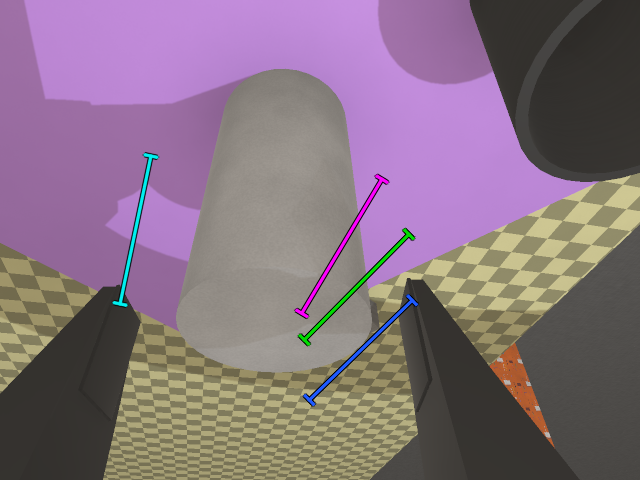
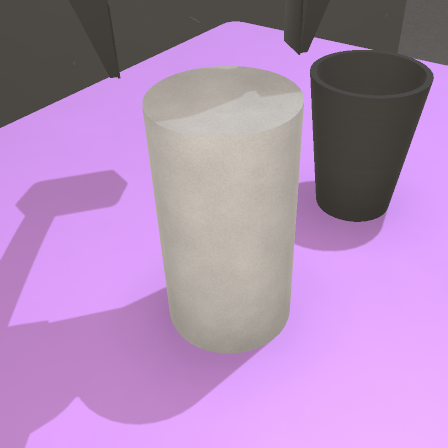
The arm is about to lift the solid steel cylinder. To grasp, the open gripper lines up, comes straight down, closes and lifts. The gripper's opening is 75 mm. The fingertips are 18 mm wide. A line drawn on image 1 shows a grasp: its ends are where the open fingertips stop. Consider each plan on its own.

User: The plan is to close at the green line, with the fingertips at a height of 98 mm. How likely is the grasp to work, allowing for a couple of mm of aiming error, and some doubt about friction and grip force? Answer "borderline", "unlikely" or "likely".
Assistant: unlikely

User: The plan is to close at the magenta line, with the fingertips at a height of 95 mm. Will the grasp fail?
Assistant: Yes.
